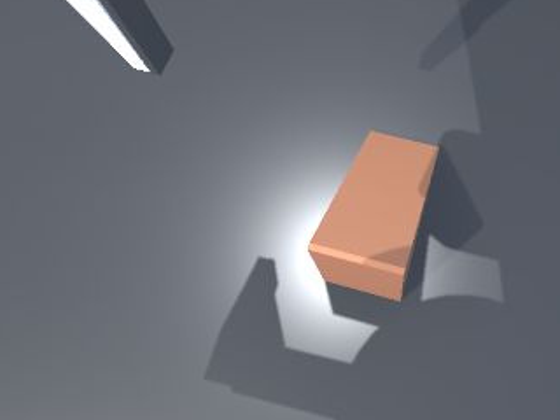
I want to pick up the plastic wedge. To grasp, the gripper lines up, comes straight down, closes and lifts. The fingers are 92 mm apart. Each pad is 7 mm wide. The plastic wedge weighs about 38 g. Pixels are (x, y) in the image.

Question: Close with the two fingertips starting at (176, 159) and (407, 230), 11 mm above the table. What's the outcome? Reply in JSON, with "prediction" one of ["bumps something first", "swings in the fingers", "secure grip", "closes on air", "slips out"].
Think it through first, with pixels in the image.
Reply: Way in: a finger hits the plastic wedge at (411, 222).
Answer: {"prediction": "bumps something first"}
